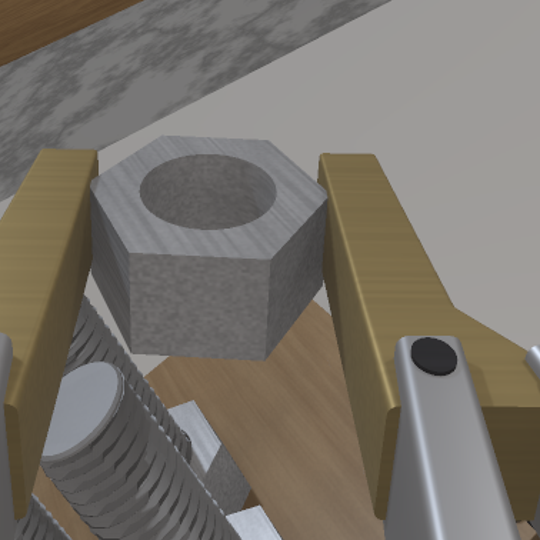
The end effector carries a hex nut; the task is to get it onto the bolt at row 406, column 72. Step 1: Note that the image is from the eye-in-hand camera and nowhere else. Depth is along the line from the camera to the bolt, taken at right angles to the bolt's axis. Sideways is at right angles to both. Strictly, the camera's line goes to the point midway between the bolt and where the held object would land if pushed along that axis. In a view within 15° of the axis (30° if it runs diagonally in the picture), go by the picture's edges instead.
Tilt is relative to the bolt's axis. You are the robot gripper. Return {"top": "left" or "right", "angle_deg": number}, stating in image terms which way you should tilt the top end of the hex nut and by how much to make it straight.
{"top": "left", "angle_deg": 25}
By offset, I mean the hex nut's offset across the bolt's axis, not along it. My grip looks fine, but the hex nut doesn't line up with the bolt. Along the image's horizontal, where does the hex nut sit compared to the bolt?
To the right of it.
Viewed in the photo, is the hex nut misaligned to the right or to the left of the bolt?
Right
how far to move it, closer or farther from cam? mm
farther, 20 mm
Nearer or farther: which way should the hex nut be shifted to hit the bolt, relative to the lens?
Farther
